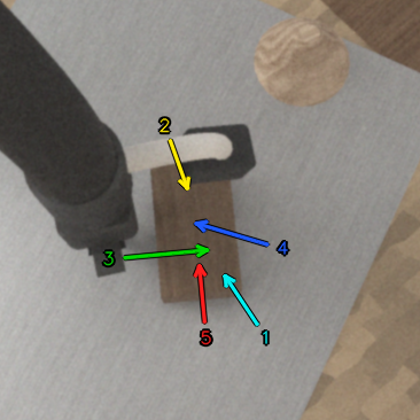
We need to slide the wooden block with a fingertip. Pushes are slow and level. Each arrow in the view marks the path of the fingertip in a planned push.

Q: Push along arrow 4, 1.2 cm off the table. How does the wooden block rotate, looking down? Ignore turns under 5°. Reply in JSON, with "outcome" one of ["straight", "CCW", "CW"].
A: {"outcome": "CCW"}
